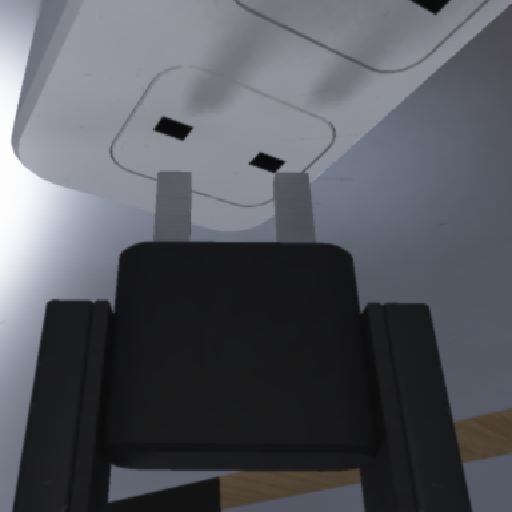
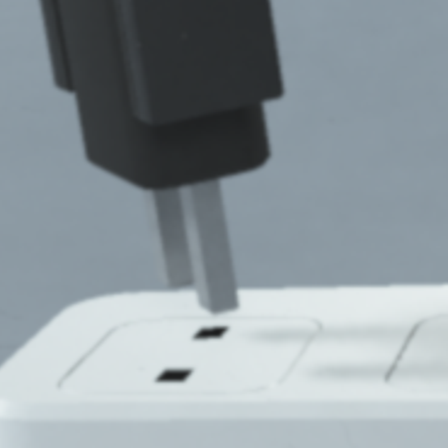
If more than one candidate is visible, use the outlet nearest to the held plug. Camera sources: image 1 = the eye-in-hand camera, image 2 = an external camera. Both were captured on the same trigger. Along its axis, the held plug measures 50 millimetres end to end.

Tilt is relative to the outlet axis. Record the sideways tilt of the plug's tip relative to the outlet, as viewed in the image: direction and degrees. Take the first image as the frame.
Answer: Right, 3°
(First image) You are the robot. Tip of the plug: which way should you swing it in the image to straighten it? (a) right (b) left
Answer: b
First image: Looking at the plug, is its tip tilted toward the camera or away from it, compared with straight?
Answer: toward
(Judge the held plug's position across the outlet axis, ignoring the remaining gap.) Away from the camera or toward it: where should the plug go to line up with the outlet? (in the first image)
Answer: Away from it
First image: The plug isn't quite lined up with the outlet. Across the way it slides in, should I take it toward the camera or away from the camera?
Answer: away
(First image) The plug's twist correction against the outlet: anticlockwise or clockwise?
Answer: The twist correction is clockwise.
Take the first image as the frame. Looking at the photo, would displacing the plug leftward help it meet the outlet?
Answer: Yes
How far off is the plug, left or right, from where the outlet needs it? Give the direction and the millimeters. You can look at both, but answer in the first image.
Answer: 2 mm right
